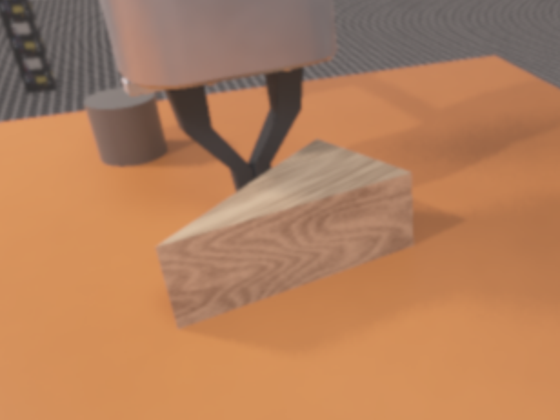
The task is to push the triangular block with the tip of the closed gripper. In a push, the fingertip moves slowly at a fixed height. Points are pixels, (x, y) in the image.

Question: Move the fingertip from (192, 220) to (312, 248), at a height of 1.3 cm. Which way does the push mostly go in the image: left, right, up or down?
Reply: right

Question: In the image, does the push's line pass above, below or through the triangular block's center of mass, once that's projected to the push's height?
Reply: Below it

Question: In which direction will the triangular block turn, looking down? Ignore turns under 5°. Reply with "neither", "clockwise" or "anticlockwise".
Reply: anticlockwise
